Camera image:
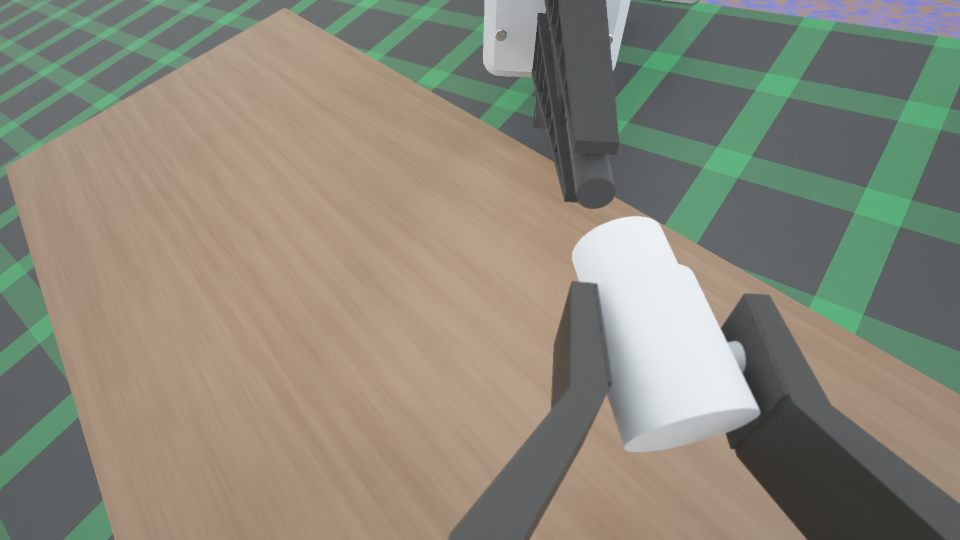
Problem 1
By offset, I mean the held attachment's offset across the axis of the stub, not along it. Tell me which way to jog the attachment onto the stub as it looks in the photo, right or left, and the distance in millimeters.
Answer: Left, 2.2 millimeters
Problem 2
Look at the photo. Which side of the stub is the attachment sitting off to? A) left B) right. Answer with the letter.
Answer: B
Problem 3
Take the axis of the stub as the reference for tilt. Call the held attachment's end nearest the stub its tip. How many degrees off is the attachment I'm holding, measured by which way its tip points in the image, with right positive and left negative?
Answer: -9°
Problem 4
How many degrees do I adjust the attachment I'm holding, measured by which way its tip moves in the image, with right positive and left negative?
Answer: 9°
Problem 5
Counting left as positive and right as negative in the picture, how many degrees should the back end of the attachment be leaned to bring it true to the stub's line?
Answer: 9°
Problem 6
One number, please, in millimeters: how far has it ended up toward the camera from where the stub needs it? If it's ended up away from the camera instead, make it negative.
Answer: -3.0 mm
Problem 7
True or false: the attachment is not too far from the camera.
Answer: False
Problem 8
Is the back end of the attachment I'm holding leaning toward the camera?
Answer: No.
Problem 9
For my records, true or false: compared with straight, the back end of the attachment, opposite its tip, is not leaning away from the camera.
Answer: False
